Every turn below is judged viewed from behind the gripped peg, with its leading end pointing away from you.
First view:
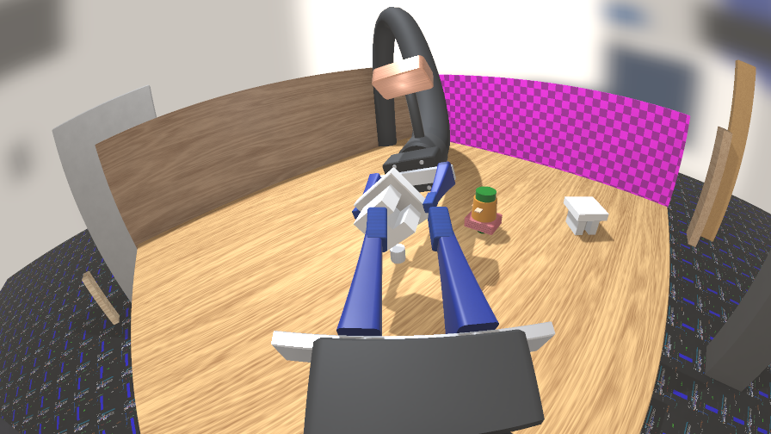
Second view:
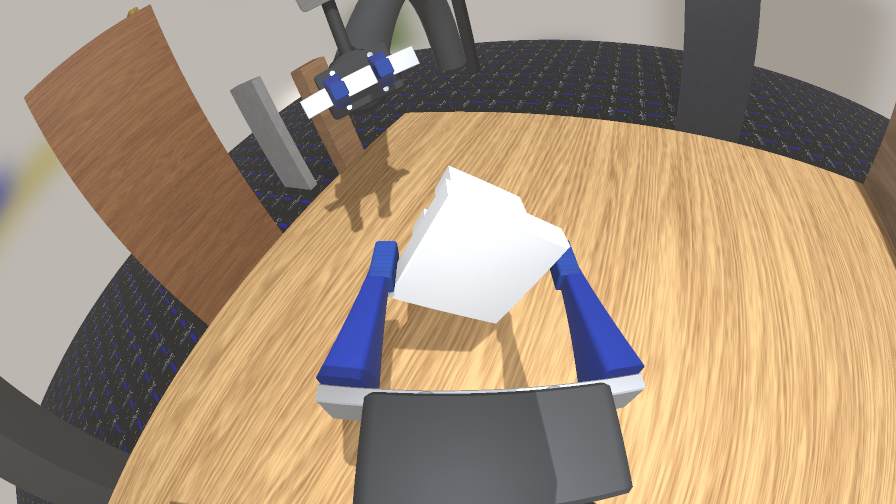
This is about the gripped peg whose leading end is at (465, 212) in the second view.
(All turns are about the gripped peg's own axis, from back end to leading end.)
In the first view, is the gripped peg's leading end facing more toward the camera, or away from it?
toward
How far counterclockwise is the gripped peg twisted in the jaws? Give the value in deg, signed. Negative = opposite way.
-28
